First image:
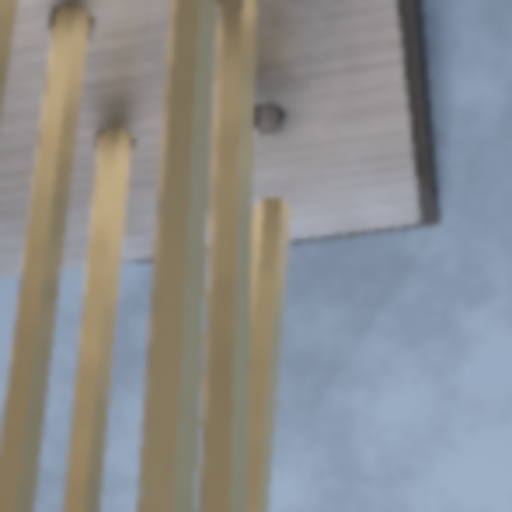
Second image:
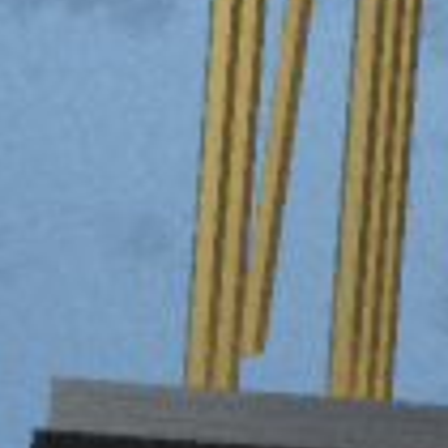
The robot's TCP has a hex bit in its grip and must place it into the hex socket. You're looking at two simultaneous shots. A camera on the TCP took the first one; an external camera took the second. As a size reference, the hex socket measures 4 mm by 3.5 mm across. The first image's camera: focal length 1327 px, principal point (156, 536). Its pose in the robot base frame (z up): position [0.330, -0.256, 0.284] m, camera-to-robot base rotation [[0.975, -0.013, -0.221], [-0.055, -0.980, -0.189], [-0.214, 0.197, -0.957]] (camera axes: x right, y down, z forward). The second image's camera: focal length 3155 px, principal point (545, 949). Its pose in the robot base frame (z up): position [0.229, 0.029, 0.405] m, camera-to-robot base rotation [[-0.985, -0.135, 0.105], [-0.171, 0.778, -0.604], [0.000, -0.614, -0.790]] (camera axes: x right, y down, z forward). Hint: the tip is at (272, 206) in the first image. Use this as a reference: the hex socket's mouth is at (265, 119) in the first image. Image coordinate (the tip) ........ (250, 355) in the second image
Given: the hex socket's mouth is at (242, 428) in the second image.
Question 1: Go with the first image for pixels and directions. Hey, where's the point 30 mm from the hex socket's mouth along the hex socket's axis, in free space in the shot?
(263, 357)

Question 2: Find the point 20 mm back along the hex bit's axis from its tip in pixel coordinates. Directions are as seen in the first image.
(259, 372)

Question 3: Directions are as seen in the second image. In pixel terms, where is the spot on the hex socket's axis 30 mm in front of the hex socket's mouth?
(261, 174)

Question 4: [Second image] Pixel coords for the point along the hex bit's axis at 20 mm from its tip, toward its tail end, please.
(273, 188)

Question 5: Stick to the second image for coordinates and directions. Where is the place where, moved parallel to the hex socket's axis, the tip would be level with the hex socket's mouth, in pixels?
(244, 431)

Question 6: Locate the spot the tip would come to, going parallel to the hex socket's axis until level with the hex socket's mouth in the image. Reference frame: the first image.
(273, 140)

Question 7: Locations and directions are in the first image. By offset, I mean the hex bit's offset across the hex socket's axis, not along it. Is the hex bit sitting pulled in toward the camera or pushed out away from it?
Pushed out away from the camera, 2.8 mm.

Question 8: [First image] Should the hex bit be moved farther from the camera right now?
No

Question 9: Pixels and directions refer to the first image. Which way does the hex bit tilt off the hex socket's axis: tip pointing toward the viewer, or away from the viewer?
toward

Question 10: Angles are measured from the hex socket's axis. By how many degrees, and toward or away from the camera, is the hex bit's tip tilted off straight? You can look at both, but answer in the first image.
2 degrees, toward the camera.

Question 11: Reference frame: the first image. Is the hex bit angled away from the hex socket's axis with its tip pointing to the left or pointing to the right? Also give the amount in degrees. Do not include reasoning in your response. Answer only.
right, 3 degrees

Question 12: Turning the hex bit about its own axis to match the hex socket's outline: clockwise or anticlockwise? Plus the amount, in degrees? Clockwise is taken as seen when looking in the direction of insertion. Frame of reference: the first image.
Unclear from this view: probably between 1 degree clockwise and 29 degrees anticlockwise. A closer look or another angle would help.

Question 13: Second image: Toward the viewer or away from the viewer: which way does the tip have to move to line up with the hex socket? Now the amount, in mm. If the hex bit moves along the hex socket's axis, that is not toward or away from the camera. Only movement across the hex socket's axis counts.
toward, 2.9 mm

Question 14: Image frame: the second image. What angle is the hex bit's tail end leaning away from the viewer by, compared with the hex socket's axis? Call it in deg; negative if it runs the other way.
1
